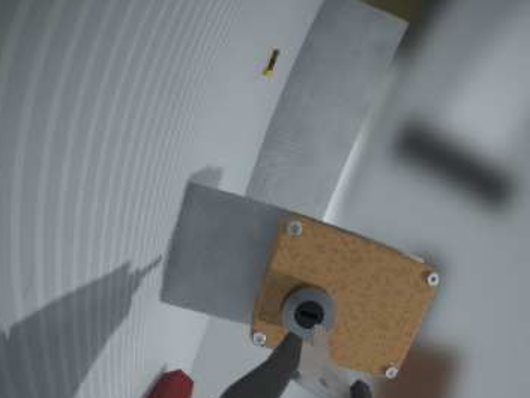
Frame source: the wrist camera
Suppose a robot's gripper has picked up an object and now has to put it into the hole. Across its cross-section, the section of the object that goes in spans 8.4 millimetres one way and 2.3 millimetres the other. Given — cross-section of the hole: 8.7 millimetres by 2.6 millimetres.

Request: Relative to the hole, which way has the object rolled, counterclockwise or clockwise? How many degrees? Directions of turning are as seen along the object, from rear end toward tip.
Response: Clockwise, 19°

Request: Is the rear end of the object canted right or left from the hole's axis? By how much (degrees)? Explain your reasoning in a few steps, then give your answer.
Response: Tip at x=321, y=328
50 mm back along its center line: x=320, y=391
If it were straight, that would be at x=344, y=385
The difference has a component of 24.2 px left
At about 3.12 px/mm, that's 24.2 / 3.12 = 7.8 mm
Its rear end leans asin(7.8 / 50) = 9° that way, so its tip points right
So: Left, 9°

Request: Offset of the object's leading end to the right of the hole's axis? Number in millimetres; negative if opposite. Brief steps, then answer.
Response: Tip at x=321, y=328, hole at x=309, y=315
Gap along the axis ≈ 11.7 mm
Pushed straight in, it lands at x=317, y=319
Its miss has a component of 6.5 px right
Scale that way ≈ 2.09 px/mm
Offset = 6.5 / 2.09 = 3.1 mm
So: 3.1

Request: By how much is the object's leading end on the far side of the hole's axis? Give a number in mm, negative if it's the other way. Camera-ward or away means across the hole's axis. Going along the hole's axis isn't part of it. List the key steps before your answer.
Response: Tip at x=321, y=328, hole at x=309, y=315
Gap along the axis ≈ 11.7 mm
Pushed straight in, it lands at x=317, y=319
Its miss has a component of 7.2 px to the far side
Scale that way ≈ 1.95 px/mm
Offset = 7.2 / 1.95 = 3.7 mm
So: 3.7
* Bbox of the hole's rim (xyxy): [299, 310, 318, 320]
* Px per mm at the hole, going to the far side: 2.0
